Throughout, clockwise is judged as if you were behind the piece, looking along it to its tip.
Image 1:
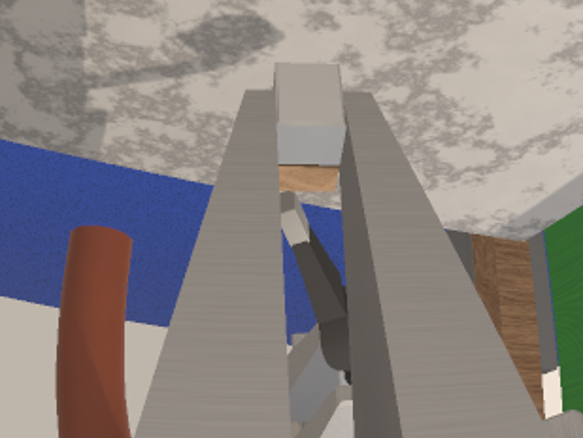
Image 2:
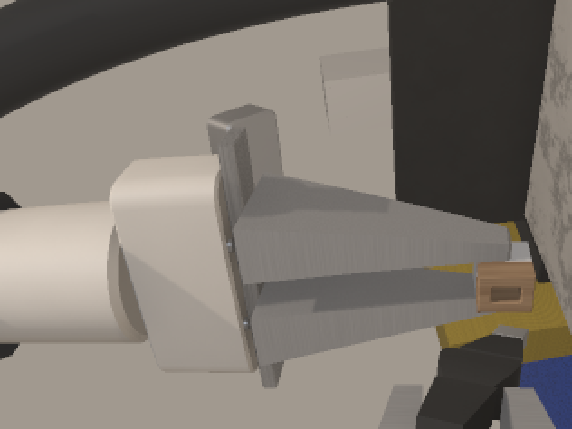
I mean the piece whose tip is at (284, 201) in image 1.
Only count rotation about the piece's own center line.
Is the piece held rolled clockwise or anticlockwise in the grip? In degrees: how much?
3.8° clockwise
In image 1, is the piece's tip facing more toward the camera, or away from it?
Toward
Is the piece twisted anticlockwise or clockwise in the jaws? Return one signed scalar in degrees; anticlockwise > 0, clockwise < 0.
-3.8
